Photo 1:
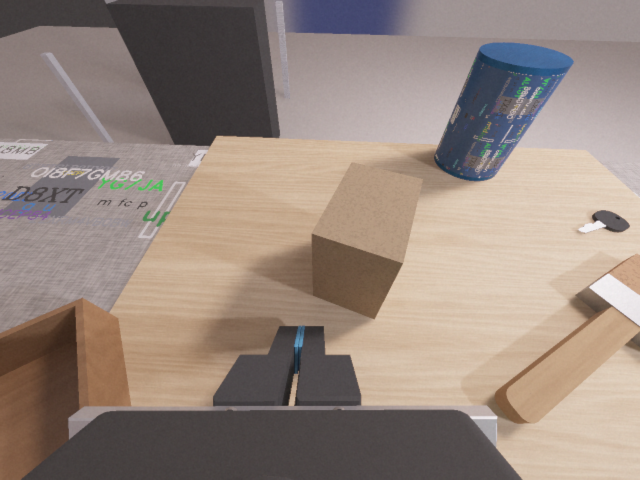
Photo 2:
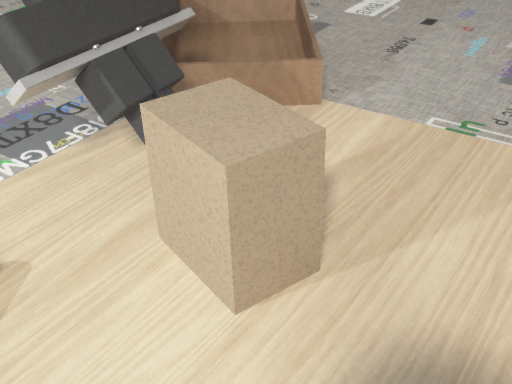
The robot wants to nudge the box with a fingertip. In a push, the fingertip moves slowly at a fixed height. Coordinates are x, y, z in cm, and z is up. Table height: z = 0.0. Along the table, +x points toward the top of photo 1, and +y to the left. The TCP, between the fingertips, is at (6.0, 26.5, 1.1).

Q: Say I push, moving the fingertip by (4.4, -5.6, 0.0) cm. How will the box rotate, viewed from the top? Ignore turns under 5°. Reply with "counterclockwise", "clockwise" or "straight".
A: counterclockwise
